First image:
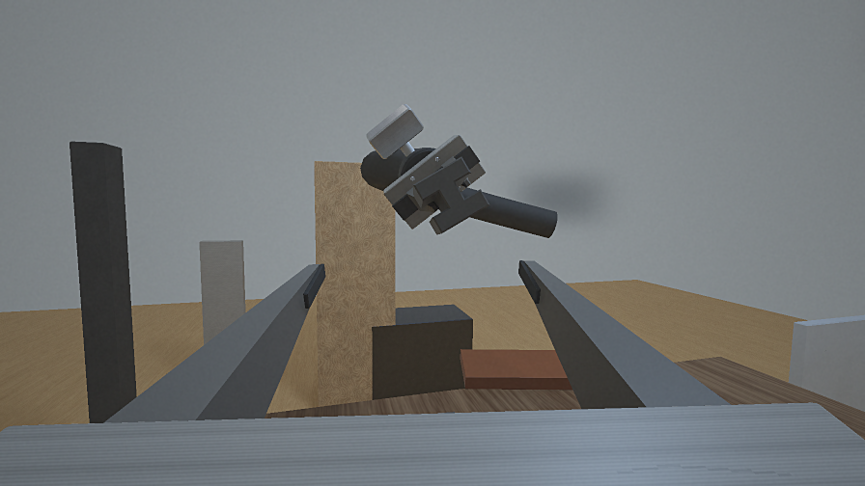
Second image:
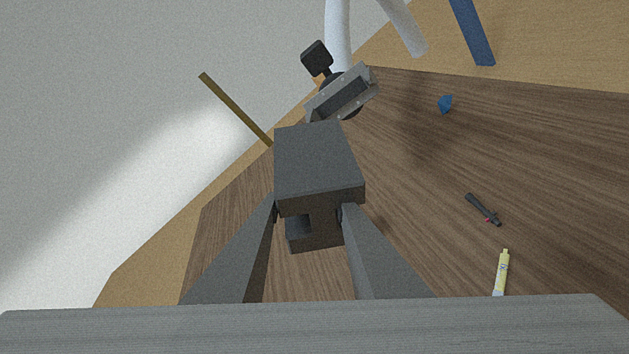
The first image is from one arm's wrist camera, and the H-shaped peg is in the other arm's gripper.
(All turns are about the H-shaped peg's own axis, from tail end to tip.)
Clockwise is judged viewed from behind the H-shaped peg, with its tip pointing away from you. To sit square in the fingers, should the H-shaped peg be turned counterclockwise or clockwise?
clockwise
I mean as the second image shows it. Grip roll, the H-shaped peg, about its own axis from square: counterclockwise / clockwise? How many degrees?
counterclockwise, 7.1°
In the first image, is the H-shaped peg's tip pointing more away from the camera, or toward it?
toward
